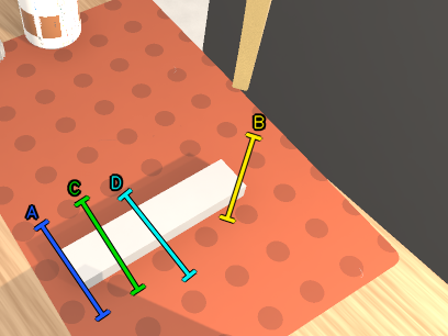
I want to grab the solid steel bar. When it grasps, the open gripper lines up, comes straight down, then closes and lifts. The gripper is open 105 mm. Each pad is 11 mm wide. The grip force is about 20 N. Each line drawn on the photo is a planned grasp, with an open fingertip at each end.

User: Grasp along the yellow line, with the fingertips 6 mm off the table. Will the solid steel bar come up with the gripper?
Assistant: No.
